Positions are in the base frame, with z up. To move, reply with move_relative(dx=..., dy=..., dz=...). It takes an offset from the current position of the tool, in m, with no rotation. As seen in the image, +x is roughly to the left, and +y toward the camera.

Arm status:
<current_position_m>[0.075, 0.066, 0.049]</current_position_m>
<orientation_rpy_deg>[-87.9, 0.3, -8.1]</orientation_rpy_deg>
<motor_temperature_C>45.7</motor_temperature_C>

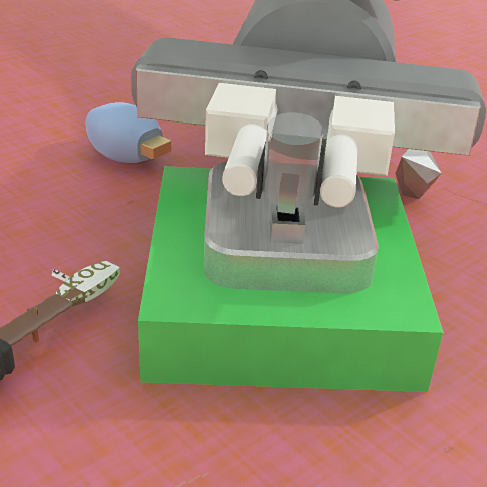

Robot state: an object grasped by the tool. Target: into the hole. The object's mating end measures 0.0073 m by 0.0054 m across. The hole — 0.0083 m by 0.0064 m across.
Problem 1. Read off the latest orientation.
[-87.9, 0.3, -8.1]
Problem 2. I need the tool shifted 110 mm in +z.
move_relative(dx=0.000, dy=0.000, dz=0.110)
